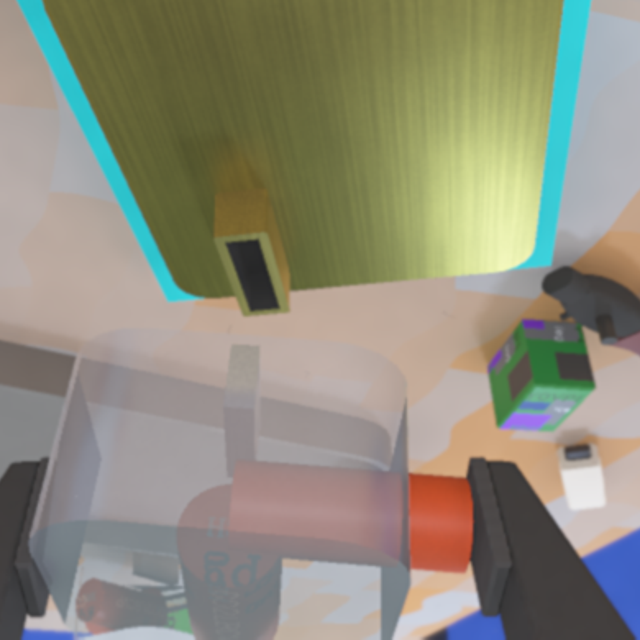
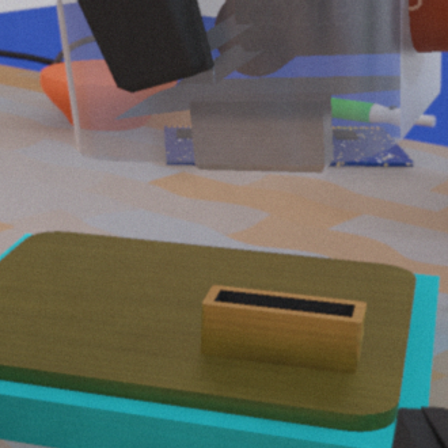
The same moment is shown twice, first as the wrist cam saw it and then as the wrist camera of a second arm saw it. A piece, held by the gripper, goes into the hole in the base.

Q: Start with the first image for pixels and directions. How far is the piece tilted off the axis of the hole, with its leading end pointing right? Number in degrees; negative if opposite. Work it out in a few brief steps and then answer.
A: Leading end at (247, 381)
30 mm back along its center line: (227, 556)
If it were straight, that would be at (245, 564)
The difference has a component of 18.2 px left
At about 6.82 px/mm, that's 18.2 / 6.82 = 2.7 mm
Its rear end leans asin(2.7 / 30) = 5° that way, so its leading end points right
Answer: 5
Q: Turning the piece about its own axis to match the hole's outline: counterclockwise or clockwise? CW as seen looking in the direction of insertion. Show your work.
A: Across its leading end, its midline runs from (233, 380) to (260, 382)
Matched to the hole, that would run from (234, 382) to (260, 381)
So it's rolled about 10° clockwise
Answer: counterclockwise
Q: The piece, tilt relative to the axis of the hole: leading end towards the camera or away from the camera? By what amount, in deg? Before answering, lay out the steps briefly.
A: If it were straight, the piece would be seen about 63° from end-on
It's seen about 58° from end-on
Its rear end leans 63 - 58 = 5° towards the camera, so its leading end points away from the camera
Answer: 5° away
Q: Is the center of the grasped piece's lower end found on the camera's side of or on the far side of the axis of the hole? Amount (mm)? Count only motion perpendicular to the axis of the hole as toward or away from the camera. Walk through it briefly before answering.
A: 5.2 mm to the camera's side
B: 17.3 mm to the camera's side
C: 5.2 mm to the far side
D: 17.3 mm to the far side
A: The first image: leading end at (247, 381), hole at (254, 277)
The second image: leading end at (263, 167), hole at (284, 303)
Let g be the gap along the axis, d the offset away from the first image's camera, and s the offset to the right in the first image
s ≈ -1.2 mm
In the first image it looks 17.4 mm out along the axis: 0.84 g + 0.55 d = 17.4
In the second image it looks -5.3 mm across the axis (right is positive): 0.95 d + 0.31 s = -5.3
Solving: g = 24.1 mm, d = -5.2 mm
Answer: A
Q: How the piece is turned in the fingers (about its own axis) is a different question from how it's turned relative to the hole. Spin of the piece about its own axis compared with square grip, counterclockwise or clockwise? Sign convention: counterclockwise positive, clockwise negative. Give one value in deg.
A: 0
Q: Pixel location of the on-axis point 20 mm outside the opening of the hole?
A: (253, 373)
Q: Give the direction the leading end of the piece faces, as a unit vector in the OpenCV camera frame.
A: [0.09, -0.76, 0.65]
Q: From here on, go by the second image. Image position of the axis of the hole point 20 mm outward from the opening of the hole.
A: (293, 193)
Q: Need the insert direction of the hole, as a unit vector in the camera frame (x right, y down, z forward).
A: [0.01, 0.91, 0.42]
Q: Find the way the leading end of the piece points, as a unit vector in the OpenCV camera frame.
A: [0.14, 0.88, 0.45]
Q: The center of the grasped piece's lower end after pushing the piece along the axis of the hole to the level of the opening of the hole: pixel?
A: (254, 299)
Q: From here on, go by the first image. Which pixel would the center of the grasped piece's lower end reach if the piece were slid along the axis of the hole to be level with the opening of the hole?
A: (248, 261)
